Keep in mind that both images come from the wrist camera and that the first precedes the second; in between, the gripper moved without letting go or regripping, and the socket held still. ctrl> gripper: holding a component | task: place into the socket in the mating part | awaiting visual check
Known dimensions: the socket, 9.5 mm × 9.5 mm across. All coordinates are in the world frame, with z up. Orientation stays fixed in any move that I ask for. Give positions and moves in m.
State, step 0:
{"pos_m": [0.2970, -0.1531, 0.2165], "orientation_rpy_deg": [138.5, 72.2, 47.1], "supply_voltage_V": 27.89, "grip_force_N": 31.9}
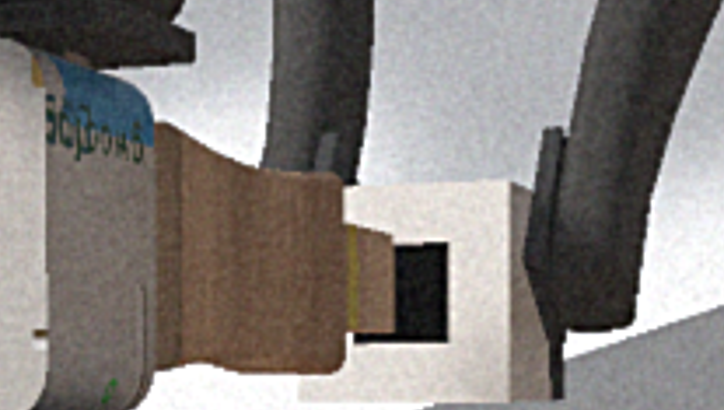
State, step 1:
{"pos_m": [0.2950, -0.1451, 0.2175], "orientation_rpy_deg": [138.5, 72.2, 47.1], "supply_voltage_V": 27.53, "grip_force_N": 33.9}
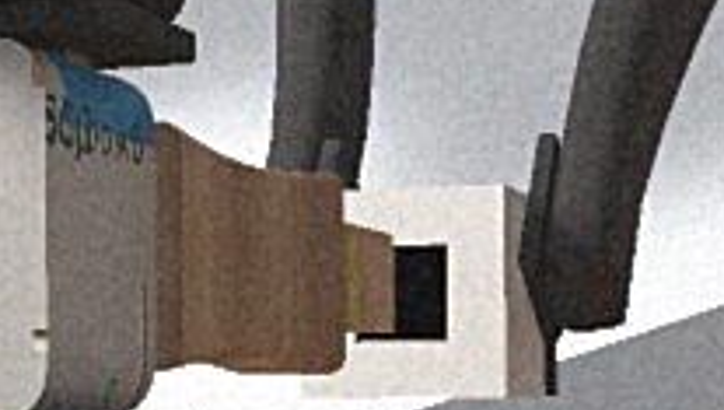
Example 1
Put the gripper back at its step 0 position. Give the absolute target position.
[0.2970, -0.1531, 0.2165]

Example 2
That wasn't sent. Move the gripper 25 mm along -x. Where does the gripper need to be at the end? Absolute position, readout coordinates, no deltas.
[0.2700, -0.1451, 0.2175]
